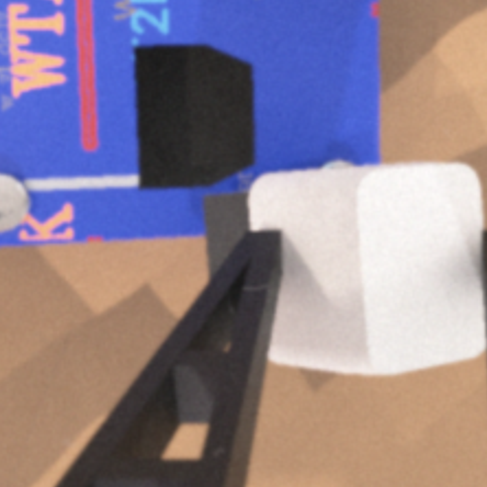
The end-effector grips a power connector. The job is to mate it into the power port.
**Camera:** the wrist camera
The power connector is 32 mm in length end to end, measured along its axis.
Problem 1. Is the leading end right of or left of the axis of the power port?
Right
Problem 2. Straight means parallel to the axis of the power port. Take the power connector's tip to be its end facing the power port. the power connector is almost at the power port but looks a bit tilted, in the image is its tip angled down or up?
its tip is angled down.
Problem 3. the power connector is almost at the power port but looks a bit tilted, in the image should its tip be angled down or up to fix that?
its tip should be angled up.
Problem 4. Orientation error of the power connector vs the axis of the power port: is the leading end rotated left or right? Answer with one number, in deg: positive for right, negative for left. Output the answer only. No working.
-26
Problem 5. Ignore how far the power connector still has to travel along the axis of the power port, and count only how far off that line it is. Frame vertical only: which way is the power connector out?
Toward the bottom
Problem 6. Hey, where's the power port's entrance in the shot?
(195, 116)
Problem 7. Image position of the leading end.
(256, 260)
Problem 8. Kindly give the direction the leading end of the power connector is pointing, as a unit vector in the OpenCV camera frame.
[-0.62, 0.05, 0.78]
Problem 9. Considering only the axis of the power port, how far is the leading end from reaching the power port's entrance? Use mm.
Can't tell exactly when looking along the axis: roughly 0 to 9 mm. A look from the side would settle it.
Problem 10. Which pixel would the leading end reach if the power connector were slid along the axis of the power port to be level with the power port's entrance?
(252, 251)
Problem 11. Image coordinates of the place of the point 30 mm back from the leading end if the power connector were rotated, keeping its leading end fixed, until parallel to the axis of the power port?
(283, 329)
